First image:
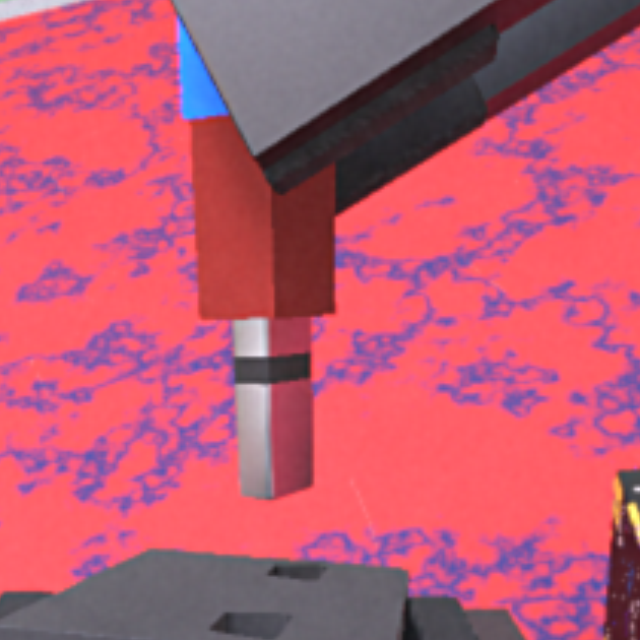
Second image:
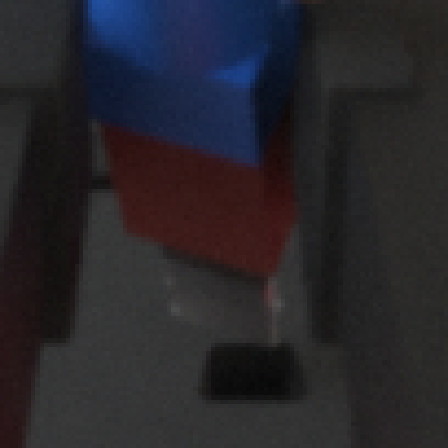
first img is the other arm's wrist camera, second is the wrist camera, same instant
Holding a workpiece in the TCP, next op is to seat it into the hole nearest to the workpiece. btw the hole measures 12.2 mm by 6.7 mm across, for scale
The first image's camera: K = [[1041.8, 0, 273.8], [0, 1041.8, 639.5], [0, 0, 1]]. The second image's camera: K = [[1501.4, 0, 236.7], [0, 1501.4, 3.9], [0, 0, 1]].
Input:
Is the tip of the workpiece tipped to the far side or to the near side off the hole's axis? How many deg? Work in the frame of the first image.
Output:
5° to the far side
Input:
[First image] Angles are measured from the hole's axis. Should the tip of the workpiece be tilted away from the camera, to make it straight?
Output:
No
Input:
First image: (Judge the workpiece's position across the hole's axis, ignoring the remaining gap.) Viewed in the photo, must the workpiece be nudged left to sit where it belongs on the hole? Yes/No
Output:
No
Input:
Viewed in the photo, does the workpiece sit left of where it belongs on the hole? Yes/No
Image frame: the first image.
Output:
Yes
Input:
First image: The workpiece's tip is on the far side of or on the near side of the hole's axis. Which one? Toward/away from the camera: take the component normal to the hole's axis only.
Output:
near side
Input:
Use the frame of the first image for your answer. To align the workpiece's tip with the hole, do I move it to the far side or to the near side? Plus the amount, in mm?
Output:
2.1 mm to the far side
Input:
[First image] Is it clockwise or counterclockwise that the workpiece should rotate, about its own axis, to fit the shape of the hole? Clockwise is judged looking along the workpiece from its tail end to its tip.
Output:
counterclockwise
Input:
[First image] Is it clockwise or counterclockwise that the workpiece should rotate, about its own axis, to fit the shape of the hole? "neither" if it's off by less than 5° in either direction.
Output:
counterclockwise
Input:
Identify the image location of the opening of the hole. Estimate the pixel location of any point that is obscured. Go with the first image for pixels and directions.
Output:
[296, 571]
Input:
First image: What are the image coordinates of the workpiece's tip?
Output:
[274, 492]
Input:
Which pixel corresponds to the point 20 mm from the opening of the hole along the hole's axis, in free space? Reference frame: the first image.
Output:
[307, 408]
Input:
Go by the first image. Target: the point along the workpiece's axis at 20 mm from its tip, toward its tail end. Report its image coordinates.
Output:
[269, 320]
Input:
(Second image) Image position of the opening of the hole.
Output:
[253, 371]
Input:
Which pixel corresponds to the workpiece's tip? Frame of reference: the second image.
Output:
[232, 310]
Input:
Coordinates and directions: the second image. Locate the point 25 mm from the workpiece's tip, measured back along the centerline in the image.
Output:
[213, 185]
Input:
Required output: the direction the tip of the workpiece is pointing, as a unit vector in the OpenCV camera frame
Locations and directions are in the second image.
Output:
[0.07, 0.62, 0.78]
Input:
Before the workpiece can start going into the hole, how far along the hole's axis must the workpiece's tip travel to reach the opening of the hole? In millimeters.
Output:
9.9 mm
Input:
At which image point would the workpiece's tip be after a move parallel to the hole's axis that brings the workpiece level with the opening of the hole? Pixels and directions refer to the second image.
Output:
[230, 345]
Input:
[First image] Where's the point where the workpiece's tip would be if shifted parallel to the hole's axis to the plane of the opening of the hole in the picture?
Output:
[269, 572]
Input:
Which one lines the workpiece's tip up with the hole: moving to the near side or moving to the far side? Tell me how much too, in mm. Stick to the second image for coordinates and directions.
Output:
2.8 mm to the near side
